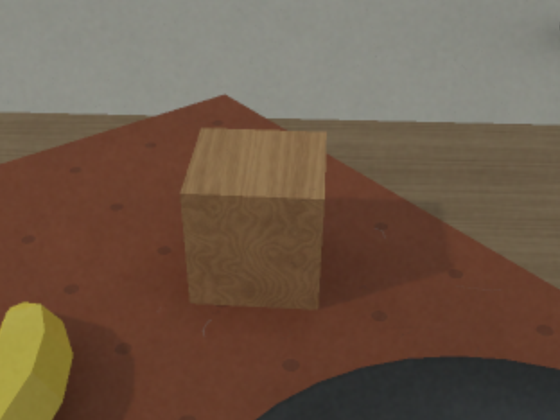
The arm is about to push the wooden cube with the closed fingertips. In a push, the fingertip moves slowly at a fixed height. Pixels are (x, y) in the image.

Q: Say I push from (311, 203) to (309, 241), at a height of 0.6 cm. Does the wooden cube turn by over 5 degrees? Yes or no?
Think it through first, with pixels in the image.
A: In the image, it goes mostly down.
The center of mass is at (258, 217). Projected to the push's height, it's at (258, 257).
The push's line passes right of the center of mass.
Pushing down, right of the center of mass, turns it clockwise.
Answer: Yes
